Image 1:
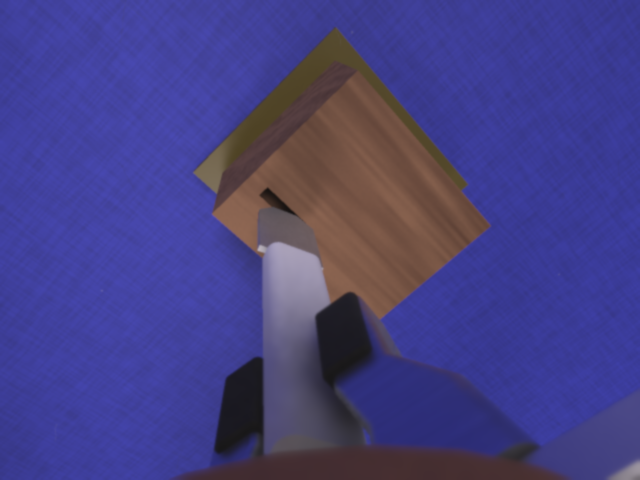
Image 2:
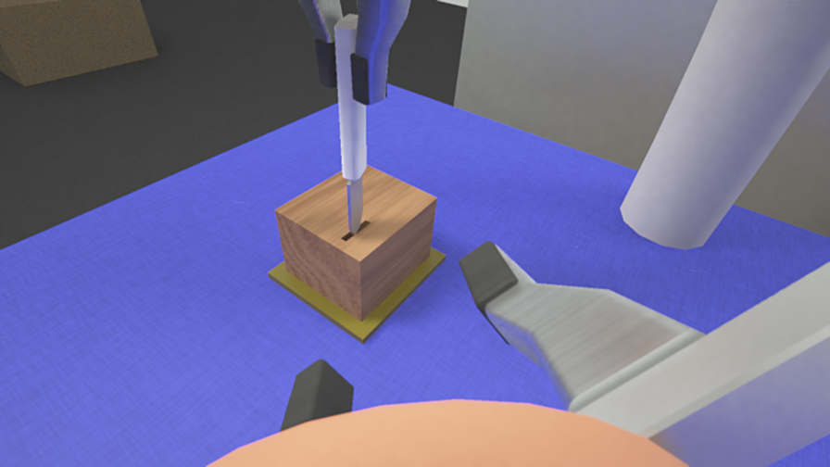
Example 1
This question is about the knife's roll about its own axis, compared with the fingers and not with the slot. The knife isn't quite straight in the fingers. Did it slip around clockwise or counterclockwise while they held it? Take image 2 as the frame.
It slipped around counterclockwise, 29 degrees.
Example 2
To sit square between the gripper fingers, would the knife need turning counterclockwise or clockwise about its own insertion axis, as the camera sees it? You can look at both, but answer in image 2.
Clockwise
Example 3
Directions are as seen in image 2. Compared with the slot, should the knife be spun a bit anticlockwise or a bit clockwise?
clockwise
